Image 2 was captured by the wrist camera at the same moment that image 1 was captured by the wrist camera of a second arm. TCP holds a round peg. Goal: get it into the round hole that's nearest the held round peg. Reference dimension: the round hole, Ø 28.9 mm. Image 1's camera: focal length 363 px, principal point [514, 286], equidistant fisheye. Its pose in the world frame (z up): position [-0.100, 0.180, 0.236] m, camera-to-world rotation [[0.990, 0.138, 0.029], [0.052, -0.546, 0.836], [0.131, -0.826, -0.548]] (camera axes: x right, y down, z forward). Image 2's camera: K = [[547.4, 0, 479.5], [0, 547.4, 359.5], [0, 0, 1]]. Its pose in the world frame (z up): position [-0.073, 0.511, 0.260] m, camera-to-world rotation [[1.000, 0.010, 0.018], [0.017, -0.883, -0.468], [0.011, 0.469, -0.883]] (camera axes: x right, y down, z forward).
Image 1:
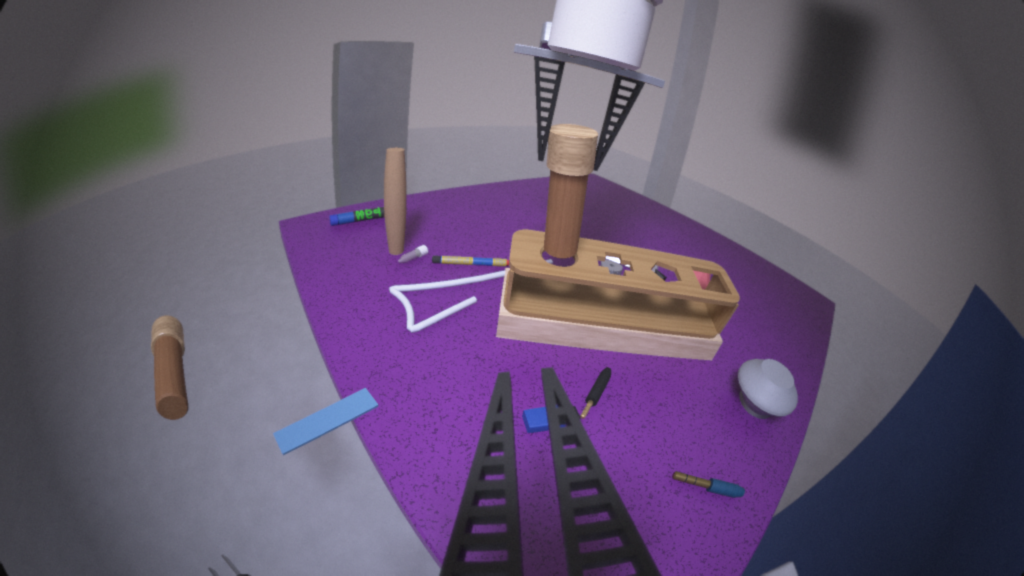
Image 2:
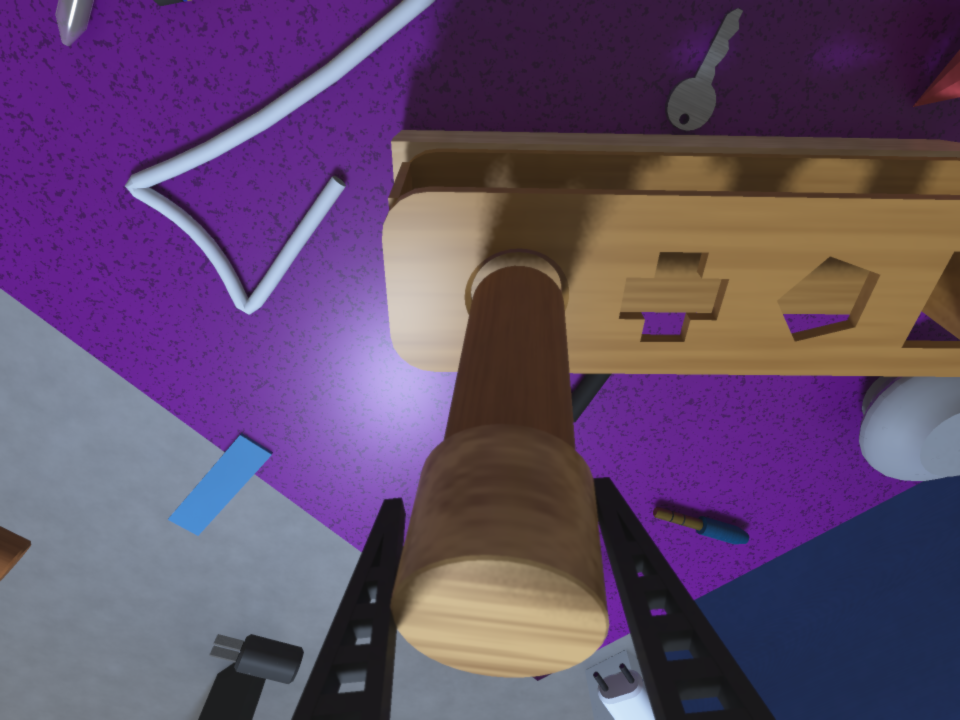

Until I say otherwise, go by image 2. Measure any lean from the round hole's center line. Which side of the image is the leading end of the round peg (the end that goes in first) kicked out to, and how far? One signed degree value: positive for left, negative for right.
-6°
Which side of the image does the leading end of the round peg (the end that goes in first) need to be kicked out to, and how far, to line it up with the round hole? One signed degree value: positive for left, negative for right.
6°
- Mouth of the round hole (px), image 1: [559, 254]
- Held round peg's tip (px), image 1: [560, 249]
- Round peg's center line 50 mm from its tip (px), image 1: [566, 195]
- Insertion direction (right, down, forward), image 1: [-0.12, 0.76, 0.64]
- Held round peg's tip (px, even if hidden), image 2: [517, 305]
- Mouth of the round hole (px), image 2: [516, 297]
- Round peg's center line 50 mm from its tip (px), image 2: [511, 411]
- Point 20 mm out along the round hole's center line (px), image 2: [521, 331]
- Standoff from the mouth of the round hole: 5 mm
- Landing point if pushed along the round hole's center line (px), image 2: [516, 297]
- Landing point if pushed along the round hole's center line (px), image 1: [559, 254]
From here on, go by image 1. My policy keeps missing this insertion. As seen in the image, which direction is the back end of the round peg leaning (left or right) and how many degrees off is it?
Left, 5 degrees
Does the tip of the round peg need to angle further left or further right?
Further left
